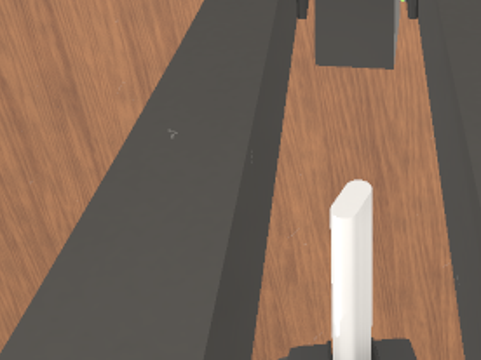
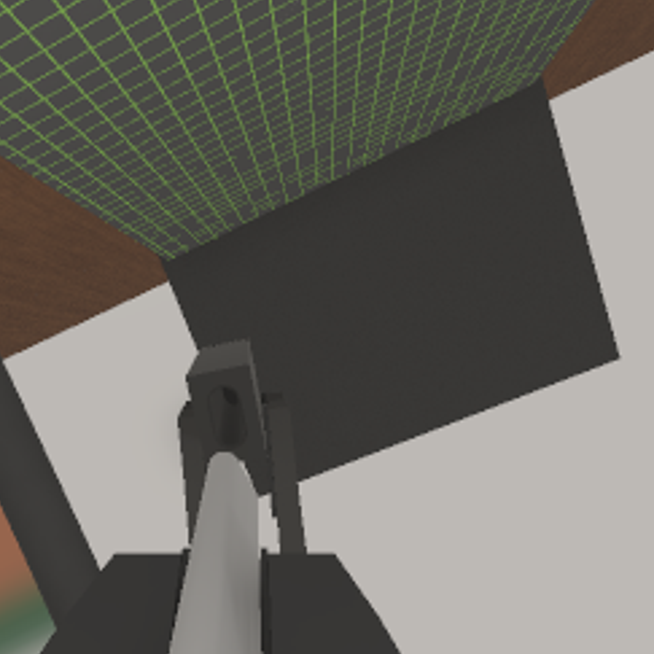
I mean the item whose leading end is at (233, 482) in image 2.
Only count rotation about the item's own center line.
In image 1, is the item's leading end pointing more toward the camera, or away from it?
Toward
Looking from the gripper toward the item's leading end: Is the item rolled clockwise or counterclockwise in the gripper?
Counterclockwise
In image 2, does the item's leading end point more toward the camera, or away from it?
Away
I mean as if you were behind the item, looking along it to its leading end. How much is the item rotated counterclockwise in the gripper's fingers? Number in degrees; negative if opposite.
+29
